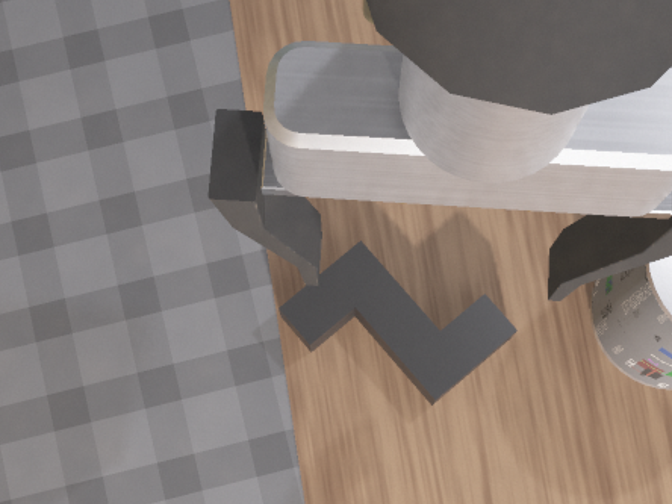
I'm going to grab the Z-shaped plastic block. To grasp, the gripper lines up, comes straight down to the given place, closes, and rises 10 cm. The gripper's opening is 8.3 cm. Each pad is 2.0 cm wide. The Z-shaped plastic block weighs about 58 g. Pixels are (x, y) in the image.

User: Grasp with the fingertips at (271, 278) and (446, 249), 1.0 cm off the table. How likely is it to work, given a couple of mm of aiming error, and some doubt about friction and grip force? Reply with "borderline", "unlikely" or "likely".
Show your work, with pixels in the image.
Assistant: Way in: clear.
The fingers overlap it by 1.2 cm from their tips.
They meet a corner or a slope.
That's too steep for friction to hold.
Answer: unlikely
